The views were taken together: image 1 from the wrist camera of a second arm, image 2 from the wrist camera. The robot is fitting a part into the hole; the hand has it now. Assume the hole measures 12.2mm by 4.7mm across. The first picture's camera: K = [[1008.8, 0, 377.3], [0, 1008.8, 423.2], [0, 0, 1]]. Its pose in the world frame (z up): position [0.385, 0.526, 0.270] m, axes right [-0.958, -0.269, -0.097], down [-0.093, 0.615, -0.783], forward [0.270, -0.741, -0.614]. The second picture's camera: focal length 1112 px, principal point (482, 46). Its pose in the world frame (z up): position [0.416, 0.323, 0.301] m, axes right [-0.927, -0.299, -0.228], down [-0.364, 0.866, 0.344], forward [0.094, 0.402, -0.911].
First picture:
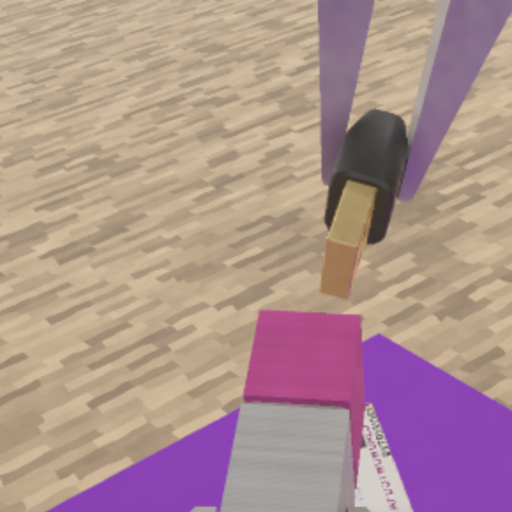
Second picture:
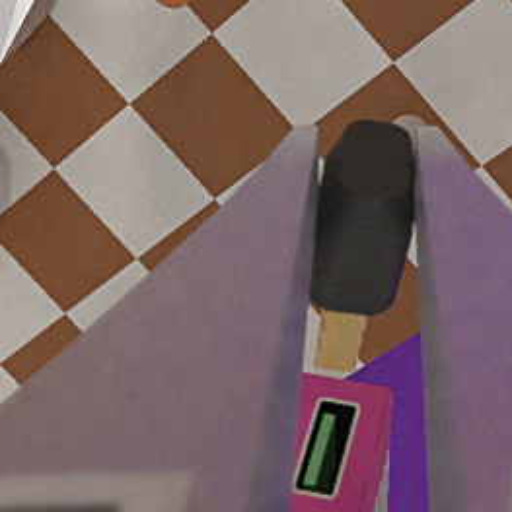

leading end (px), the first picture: (337, 271)
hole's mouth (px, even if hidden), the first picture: (315, 359)
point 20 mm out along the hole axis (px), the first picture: (332, 245)
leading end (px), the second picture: (339, 325)
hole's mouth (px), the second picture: (326, 446)
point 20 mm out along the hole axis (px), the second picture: (324, 351)
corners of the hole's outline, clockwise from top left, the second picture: (321, 400), (357, 406), (332, 496), (293, 489)
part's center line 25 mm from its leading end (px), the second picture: (370, 183)
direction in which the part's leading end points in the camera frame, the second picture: [-0.21, 0.73, 0.65]
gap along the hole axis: 19.2 mm
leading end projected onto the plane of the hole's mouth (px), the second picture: (339, 417)
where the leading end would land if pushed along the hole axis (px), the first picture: (322, 379)
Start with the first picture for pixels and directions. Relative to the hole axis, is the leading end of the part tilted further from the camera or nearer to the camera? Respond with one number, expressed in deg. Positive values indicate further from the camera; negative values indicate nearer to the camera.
1.3
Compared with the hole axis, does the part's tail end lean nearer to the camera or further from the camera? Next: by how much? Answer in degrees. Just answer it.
nearer, 1.3°
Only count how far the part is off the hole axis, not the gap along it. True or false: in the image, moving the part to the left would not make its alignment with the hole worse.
True
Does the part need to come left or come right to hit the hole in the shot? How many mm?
Left, 1.2 mm
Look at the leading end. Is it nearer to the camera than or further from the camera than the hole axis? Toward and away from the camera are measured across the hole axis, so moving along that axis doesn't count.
further
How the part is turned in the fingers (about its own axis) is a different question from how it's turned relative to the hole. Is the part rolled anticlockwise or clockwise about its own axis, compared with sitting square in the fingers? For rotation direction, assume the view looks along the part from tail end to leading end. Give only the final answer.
clockwise
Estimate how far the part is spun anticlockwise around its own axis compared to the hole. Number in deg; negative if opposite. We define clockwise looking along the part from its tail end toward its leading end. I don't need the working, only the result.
9.4
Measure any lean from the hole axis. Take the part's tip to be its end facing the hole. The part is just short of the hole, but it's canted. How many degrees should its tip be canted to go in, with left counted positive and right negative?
-7.7°
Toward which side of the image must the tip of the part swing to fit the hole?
Right
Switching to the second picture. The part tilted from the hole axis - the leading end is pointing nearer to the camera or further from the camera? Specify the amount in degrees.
further, 2.2°
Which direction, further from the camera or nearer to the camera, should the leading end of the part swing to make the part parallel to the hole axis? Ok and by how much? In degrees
nearer, 2.2°
